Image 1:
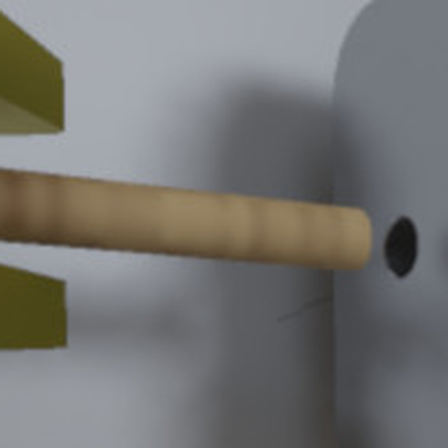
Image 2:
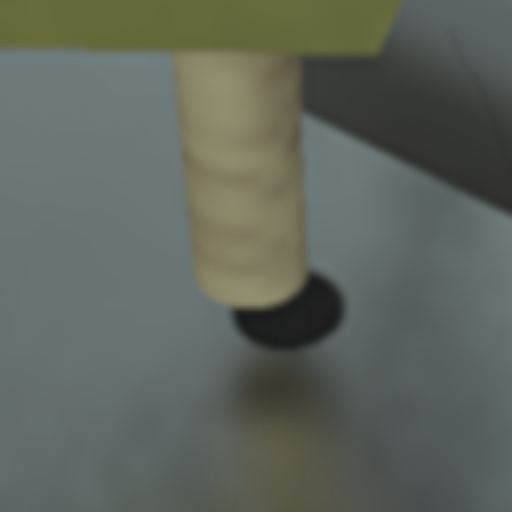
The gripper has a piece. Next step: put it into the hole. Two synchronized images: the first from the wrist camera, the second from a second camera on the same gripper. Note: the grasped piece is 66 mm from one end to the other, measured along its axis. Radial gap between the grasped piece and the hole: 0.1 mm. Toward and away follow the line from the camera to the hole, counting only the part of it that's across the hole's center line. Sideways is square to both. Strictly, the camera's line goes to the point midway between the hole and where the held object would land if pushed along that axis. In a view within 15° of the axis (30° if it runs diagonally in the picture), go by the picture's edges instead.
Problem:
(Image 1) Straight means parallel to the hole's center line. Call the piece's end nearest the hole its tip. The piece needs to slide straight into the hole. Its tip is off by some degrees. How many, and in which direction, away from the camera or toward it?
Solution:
5 degrees, toward the camera.

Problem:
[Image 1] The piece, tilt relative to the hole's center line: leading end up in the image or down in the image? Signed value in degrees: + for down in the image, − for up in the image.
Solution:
-1

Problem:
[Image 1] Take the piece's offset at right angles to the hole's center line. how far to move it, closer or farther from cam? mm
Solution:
farther, 2.6 mm

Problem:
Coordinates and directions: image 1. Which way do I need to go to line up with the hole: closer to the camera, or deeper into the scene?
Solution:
Deeper into the scene.
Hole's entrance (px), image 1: (400, 247)
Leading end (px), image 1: (359, 240)
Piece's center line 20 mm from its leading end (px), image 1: (179, 222)
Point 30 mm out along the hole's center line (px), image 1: (146, 216)
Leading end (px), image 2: (252, 271)
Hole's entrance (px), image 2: (289, 307)
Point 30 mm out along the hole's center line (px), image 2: (246, 24)
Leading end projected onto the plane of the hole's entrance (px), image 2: (262, 330)
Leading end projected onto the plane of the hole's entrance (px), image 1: (412, 246)

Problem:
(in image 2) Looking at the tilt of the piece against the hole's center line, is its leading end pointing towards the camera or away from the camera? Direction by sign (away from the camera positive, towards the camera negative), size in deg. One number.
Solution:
-4

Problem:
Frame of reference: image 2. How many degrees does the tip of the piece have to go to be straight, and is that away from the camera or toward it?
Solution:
4°, away from the camera
